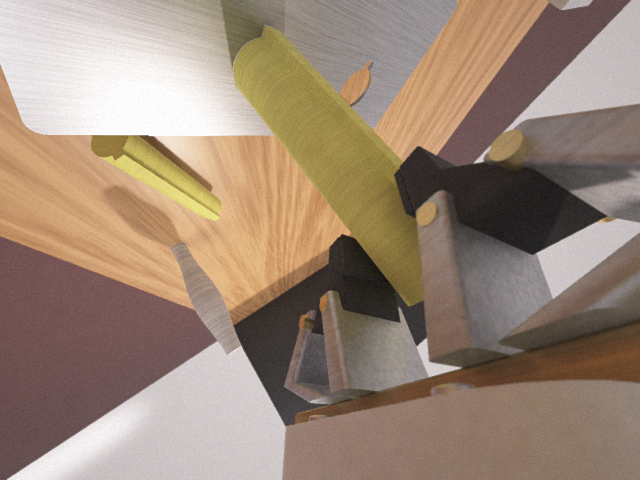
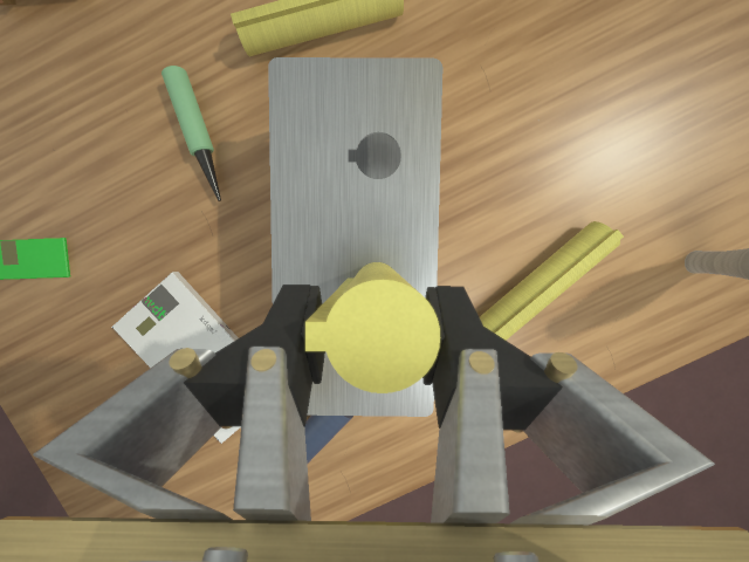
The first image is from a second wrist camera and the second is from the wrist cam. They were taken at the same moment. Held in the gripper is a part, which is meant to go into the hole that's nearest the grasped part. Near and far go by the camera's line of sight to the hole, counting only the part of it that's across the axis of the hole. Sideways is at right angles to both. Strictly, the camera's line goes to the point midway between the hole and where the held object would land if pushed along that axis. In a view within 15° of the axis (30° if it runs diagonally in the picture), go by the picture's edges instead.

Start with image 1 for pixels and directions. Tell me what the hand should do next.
It's lined up and straight, so push it straight in.
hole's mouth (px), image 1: (259, 69)
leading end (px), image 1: (259, 70)
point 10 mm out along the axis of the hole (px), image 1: (272, 85)
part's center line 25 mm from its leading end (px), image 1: (294, 110)
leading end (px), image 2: (376, 284)
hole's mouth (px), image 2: (376, 284)
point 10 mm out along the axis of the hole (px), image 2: (377, 286)
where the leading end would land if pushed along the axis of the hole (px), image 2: (376, 284)
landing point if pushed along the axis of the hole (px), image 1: (259, 69)
